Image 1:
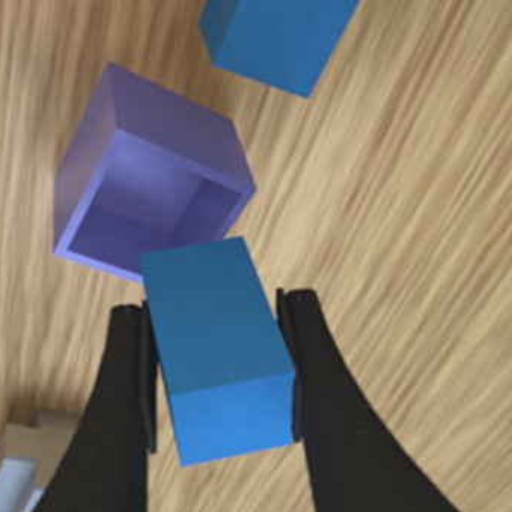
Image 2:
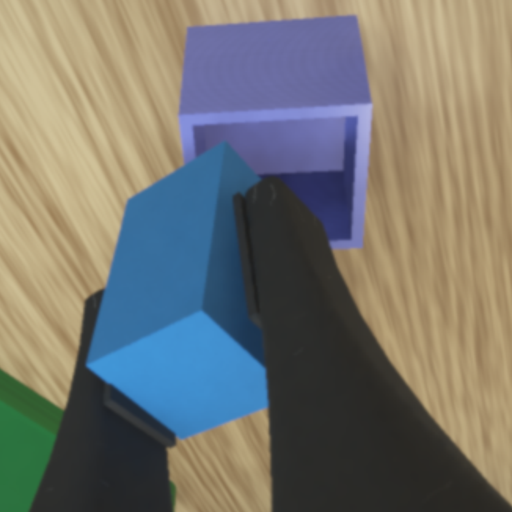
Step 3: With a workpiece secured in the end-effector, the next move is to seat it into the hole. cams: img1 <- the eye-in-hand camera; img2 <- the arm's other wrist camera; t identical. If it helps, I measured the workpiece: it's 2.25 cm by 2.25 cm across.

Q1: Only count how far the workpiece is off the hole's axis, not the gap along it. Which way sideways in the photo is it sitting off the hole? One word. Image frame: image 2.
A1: left
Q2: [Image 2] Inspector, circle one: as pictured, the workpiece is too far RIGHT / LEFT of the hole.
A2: Left
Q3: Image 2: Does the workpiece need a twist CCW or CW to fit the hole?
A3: It needs a 34° twist CW.
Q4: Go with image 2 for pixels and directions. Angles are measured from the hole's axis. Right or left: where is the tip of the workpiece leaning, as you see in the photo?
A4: right
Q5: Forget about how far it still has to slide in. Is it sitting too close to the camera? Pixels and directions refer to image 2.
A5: Yes
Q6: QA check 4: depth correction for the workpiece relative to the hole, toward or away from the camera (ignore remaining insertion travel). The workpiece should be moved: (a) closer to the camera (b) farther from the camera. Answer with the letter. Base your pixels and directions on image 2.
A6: b
